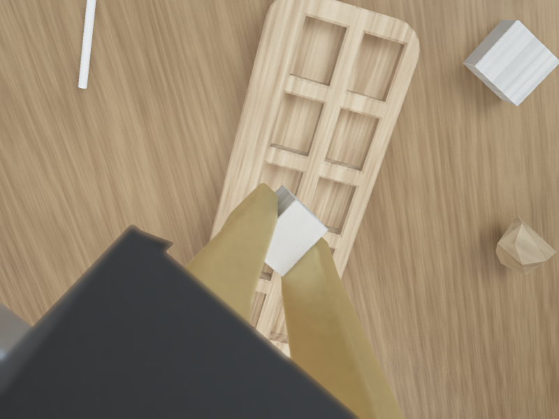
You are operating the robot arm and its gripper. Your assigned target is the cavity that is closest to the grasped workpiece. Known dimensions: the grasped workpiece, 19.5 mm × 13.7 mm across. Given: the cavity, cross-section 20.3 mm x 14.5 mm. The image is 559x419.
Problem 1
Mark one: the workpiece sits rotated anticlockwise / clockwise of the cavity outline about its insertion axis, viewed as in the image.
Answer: clockwise

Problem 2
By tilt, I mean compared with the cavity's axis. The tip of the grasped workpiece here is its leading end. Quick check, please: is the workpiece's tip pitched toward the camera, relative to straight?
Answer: No

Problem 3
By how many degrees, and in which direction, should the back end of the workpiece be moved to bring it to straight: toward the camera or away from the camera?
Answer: 5.8°, away from the camera

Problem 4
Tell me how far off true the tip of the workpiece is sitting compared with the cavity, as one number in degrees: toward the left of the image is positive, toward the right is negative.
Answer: 10.5°

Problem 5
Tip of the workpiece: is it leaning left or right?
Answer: Left.

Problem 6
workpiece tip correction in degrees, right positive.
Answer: 10.5
